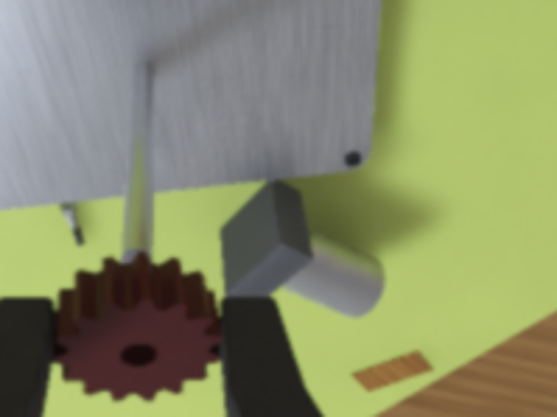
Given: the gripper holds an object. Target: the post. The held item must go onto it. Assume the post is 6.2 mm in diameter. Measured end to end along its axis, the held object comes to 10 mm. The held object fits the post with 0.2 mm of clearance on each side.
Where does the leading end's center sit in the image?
[135, 308]
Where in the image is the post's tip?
[136, 259]
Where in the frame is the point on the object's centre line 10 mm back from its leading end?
[138, 353]
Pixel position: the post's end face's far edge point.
[136, 269]
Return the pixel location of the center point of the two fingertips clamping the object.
[137, 317]
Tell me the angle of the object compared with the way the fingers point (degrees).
8°
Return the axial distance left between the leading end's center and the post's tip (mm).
12 mm
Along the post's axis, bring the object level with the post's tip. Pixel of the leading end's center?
[137, 259]
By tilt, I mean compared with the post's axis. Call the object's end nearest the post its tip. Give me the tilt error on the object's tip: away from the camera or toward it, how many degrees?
Away from the camera, 3°
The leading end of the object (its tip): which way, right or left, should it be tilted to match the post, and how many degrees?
Right, 5°
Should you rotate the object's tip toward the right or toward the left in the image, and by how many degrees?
Toward the right, 5°
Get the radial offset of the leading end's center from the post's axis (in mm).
0 mm
